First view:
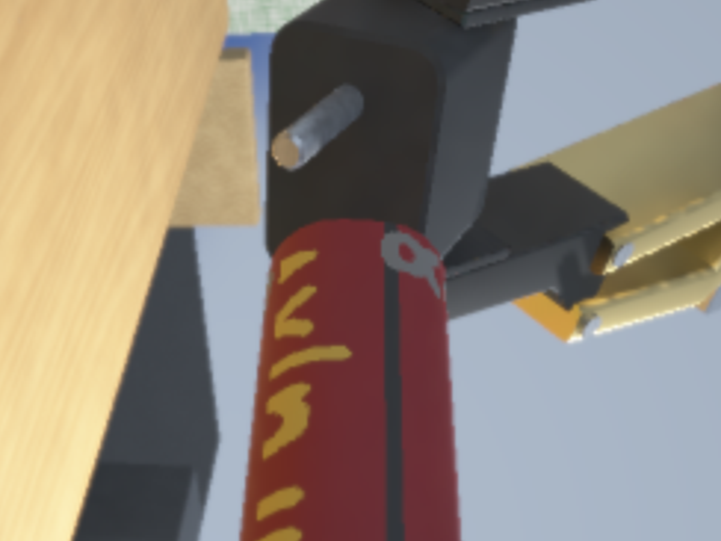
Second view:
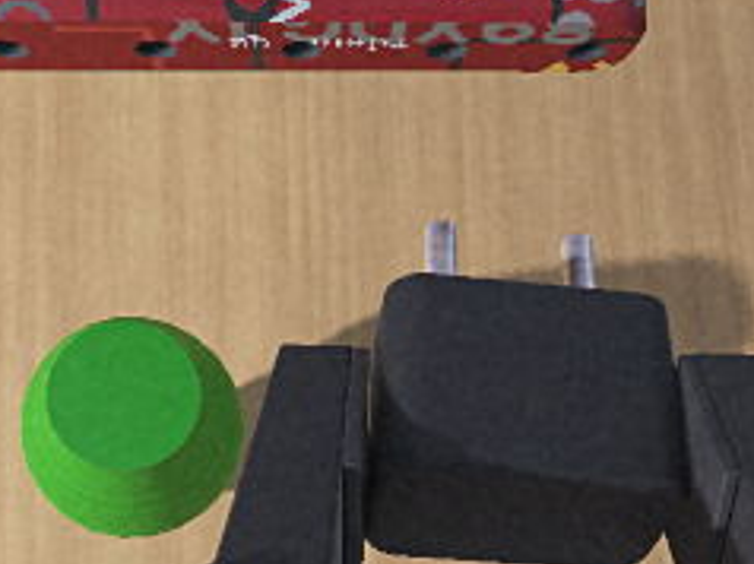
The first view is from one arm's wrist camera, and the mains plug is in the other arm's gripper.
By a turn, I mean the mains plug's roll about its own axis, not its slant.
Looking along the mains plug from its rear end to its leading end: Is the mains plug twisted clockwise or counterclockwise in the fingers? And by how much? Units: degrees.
7° clockwise
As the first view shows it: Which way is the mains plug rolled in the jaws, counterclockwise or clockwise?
counterclockwise
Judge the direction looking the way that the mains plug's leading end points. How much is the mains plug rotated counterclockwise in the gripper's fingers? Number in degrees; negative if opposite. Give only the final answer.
-7
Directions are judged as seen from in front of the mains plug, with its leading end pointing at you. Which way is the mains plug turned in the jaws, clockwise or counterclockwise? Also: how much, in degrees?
7° counterclockwise
